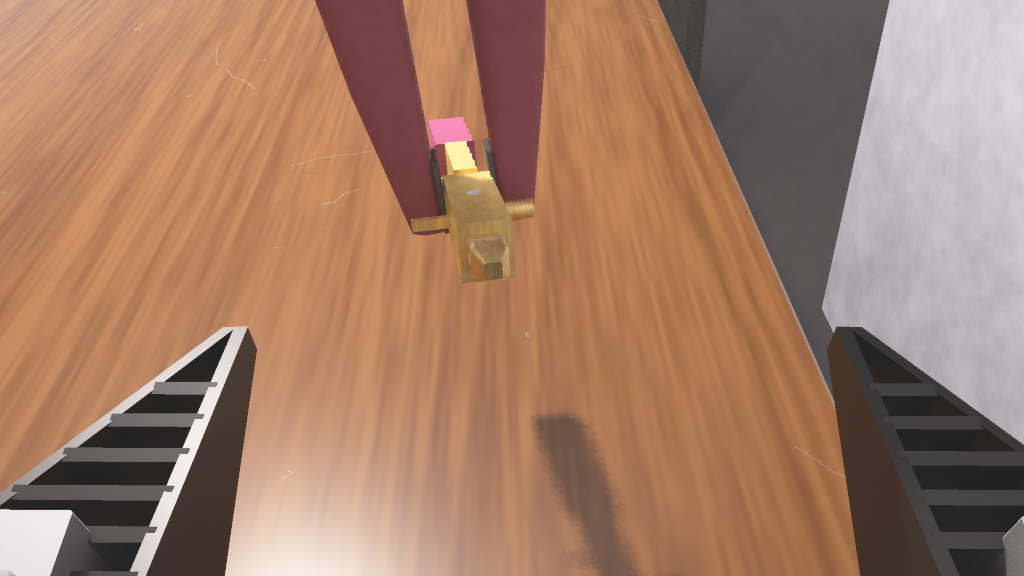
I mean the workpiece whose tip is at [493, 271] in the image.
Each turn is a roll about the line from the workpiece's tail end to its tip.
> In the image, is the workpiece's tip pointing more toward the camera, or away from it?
toward
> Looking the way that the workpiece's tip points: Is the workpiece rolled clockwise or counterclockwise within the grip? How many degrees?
counterclockwise, 4.5°
